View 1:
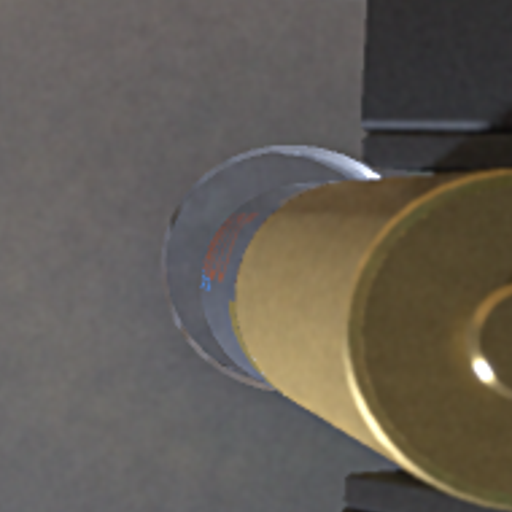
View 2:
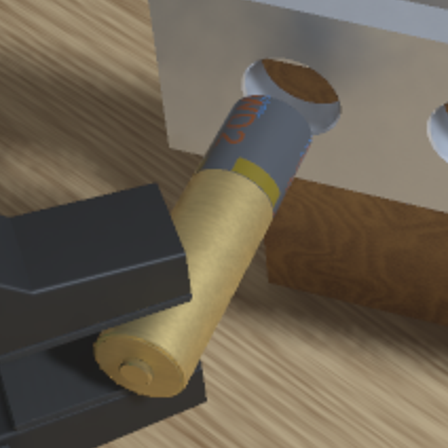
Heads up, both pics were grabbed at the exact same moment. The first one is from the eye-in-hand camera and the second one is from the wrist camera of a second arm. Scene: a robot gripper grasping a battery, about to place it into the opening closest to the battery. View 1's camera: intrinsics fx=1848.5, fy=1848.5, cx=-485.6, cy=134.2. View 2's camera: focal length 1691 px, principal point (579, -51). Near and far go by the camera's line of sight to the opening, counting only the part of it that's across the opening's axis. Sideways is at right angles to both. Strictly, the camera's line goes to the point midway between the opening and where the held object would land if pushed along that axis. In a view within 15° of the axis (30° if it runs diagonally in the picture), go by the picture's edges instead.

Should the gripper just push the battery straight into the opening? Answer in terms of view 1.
Not yet. Shift the battery 1 mm up in the image. Then guide it straight in.
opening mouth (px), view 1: (290, 268)
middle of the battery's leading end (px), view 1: (311, 288)
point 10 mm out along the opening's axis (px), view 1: (316, 273)
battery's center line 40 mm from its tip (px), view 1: (465, 325)
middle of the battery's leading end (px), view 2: (272, 125)
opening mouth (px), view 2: (291, 97)
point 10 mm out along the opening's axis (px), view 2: (268, 138)
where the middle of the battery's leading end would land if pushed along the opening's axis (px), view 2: (290, 92)
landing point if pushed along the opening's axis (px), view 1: (291, 283)

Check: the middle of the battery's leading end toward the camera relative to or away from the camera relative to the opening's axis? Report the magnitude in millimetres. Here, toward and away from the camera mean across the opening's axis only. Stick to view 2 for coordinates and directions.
toward, 1 mm

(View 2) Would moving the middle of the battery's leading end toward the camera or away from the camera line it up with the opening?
away
